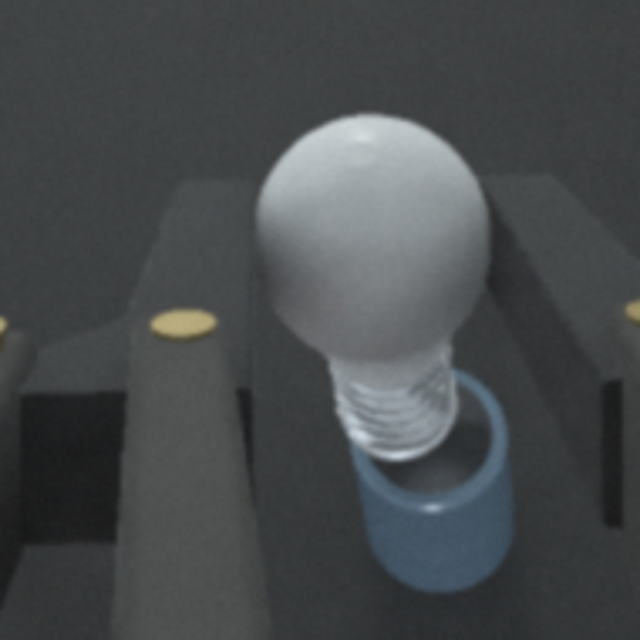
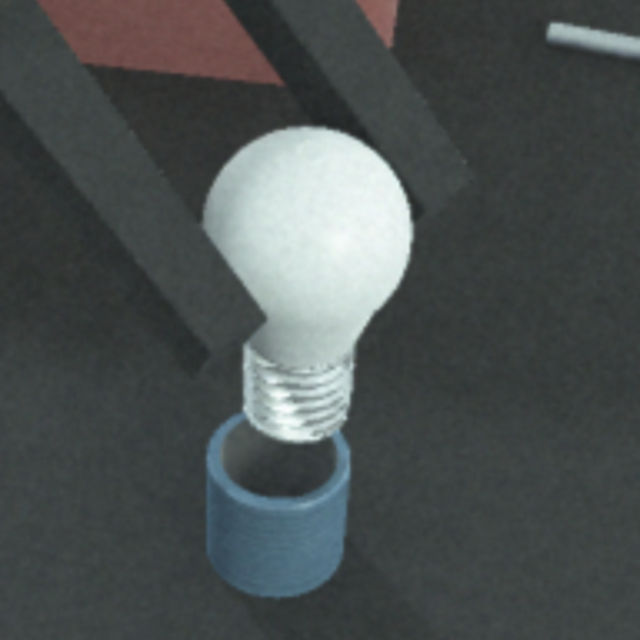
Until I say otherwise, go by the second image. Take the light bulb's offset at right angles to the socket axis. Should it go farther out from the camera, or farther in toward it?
Farther in toward the camera, 2.6 mm.
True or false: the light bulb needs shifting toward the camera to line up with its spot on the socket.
True
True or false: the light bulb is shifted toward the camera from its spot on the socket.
False
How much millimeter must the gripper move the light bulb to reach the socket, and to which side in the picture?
1.9 mm to the left
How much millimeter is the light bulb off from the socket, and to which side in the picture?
1.9 mm to the right
